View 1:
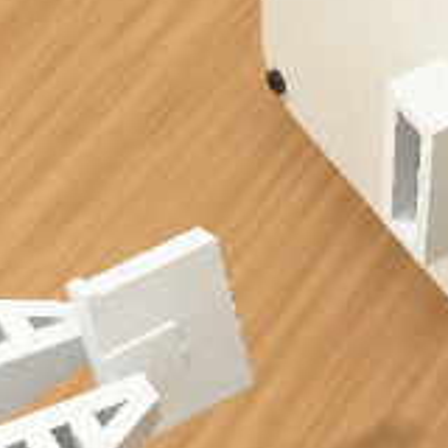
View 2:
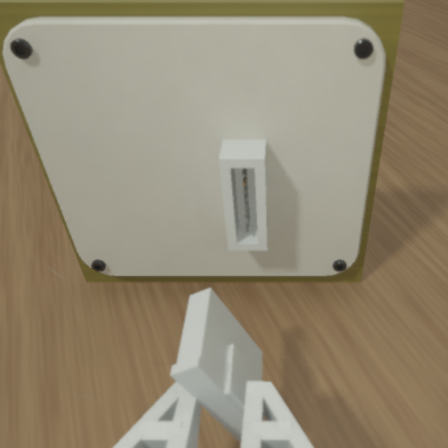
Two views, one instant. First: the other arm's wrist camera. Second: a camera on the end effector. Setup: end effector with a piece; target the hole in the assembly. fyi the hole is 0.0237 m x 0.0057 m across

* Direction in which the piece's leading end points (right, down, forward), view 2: [-0.03, -0.58, 0.81]
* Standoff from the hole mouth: 26.9 mm
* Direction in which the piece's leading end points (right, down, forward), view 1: [0.81, -0.39, 0.44]
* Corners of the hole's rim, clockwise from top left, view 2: (230, 167), (254, 167), (258, 243), (236, 243)
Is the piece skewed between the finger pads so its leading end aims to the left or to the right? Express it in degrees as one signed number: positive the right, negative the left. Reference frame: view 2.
-1
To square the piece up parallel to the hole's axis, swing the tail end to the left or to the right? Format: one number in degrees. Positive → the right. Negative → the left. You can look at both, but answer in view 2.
-1
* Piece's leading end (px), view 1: (228, 305)
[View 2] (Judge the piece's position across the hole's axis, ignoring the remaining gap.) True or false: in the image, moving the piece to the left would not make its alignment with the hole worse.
False
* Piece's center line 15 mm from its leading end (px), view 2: (222, 383)
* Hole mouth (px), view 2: (245, 208)
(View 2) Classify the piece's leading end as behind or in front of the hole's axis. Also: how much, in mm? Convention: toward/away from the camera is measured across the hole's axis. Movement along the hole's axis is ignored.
Behind, 11.8 mm
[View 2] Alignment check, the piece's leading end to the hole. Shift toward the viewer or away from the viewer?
Toward
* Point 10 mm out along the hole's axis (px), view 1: (344, 210)
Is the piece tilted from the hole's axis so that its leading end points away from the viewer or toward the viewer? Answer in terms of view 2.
Away
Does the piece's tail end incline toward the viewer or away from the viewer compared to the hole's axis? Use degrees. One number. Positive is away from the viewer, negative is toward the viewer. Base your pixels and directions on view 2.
-4
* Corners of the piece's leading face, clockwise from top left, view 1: (199, 226), (218, 237), (255, 382), (237, 369)
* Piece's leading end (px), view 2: (228, 324)
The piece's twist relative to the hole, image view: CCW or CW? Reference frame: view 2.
CCW
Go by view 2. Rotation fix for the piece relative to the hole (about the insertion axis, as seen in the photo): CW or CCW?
CW
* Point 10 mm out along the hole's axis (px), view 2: (242, 234)
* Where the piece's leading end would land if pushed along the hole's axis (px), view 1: (392, 219)
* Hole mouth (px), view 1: (405, 178)
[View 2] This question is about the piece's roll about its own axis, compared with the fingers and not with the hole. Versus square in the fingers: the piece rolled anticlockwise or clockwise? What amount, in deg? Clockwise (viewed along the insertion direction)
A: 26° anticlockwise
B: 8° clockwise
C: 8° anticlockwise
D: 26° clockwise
A
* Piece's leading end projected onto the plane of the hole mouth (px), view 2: (237, 242)
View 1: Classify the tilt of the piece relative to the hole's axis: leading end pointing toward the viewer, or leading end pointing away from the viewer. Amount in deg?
Away, 4°
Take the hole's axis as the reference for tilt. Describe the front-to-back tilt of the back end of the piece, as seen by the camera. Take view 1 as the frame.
Leaning toward the camera
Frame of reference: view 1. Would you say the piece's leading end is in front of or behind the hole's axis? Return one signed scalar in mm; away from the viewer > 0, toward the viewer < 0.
11.1
